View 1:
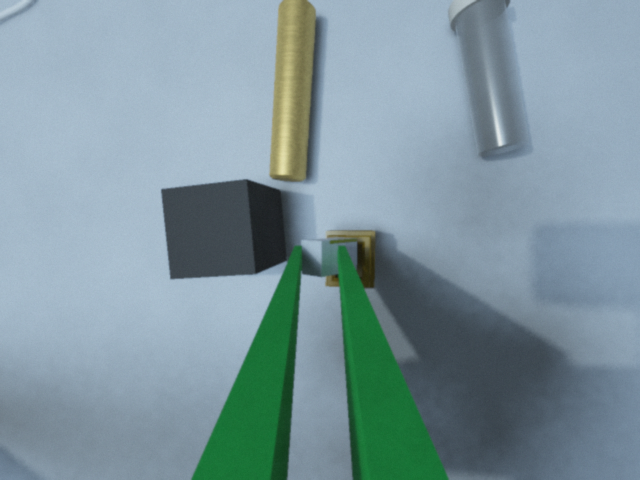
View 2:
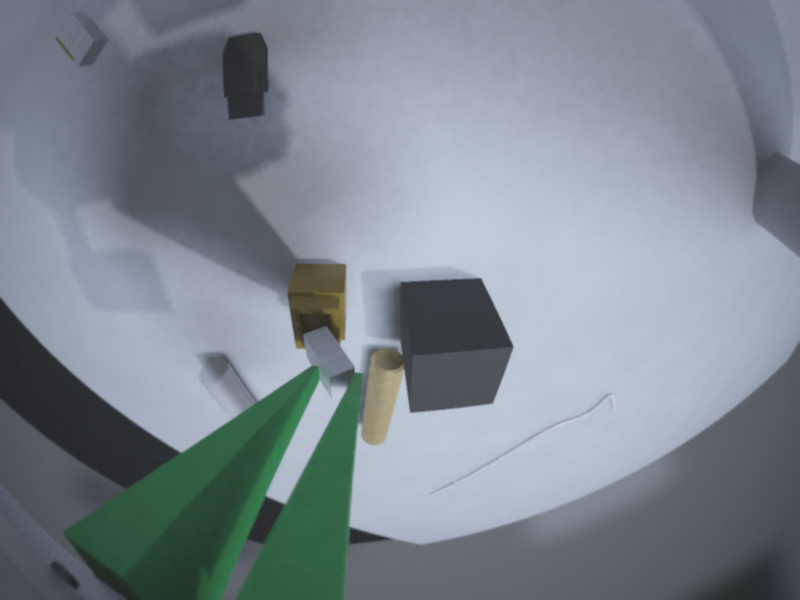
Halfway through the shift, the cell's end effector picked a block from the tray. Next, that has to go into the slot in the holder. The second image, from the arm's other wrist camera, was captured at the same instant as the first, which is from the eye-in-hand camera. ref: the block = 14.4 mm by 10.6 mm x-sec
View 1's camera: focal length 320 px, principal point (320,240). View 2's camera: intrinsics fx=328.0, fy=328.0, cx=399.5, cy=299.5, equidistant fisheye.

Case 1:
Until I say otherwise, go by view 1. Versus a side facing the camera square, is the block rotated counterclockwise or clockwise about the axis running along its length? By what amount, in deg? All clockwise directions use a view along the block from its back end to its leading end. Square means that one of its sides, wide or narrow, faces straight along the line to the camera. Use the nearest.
10° clockwise

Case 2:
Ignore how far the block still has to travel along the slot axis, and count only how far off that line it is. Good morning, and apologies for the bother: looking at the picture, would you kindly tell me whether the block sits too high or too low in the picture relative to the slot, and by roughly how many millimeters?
Too high, by 4.2 mm

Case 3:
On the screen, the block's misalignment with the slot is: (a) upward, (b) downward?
(a) upward

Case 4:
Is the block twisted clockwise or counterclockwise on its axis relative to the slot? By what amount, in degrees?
0°

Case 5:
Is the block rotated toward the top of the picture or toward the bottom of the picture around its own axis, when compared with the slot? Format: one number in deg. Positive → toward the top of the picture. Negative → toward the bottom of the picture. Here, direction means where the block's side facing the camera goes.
0

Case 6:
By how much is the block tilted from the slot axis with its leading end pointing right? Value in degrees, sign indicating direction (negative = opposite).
29
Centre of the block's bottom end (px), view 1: (347,253)
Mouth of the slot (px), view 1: (348,261)
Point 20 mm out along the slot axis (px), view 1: (343,267)
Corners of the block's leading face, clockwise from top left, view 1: (338,237), (357,238), (357,269), (338,267)
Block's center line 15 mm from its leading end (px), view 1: (327,256)
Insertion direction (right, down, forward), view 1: [0.18, -0.06, 0.98]
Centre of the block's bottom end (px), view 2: (316,341)
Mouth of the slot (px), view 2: (315,330)
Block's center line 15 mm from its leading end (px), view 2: (331,365)
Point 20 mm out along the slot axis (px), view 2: (311,366)
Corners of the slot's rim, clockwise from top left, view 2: (298,315), (329,316), (331,344), (303,343)
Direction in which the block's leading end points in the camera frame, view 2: [-0.56, -0.55, 0.62]
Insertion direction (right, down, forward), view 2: [-0.09, -0.62, 0.78]
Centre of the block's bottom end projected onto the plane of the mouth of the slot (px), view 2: (316,337)
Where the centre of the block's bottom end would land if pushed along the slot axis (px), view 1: (348,252)
